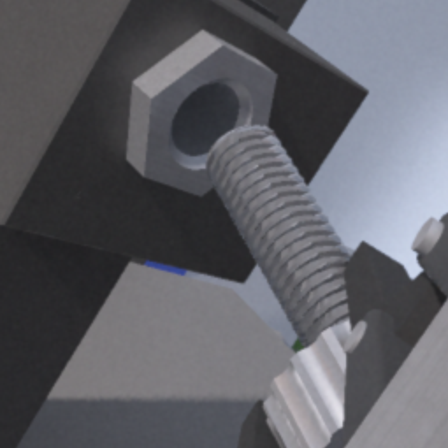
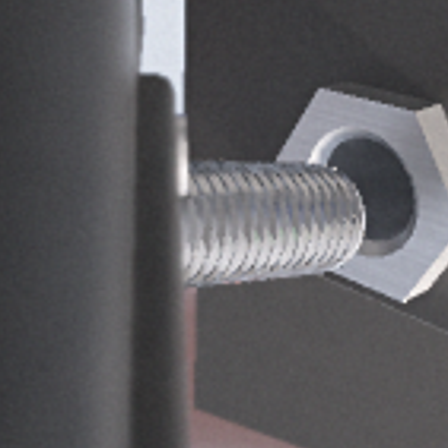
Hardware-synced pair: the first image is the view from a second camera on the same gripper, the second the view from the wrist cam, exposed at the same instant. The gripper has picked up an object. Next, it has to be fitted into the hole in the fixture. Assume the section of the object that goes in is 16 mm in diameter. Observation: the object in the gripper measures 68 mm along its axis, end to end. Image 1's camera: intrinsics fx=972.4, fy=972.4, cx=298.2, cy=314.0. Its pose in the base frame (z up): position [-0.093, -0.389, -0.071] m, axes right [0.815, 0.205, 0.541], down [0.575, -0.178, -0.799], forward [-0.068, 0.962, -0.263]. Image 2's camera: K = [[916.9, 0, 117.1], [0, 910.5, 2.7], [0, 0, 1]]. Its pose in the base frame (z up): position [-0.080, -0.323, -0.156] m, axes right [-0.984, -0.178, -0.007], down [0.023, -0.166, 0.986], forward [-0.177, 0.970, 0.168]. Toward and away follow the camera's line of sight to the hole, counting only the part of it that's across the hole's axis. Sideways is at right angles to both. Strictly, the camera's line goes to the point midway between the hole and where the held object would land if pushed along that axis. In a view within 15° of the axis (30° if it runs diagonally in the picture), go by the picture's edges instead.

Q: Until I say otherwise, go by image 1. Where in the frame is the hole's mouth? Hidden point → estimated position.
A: (211, 124)
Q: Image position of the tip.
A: (240, 153)
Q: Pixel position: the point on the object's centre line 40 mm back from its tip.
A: (331, 307)
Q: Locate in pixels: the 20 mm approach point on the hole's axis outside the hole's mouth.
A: (269, 174)
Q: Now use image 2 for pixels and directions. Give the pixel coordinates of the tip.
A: (320, 216)
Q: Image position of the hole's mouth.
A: (359, 191)
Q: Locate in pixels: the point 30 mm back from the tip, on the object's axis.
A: (186, 222)
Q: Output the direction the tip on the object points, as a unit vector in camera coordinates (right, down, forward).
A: [0.71, 0.14, 0.69]
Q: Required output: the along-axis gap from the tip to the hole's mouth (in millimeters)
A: 12.9 mm
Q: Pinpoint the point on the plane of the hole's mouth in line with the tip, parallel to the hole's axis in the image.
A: (372, 196)
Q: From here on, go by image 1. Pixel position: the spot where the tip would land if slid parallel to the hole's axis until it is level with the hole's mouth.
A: (203, 121)
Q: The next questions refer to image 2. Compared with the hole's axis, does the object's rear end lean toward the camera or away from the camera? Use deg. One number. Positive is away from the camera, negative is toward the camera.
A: -10
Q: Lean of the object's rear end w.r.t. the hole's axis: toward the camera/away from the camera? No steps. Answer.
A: Toward
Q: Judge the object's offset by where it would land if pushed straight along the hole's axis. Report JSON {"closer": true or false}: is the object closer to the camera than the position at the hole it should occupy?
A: {"closer": true}
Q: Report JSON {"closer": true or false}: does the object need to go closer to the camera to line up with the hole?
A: {"closer": false}
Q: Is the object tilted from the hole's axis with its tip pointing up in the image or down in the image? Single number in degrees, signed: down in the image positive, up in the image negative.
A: 10
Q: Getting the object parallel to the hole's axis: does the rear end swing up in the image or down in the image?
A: Down
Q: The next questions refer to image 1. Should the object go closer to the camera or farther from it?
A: Farther
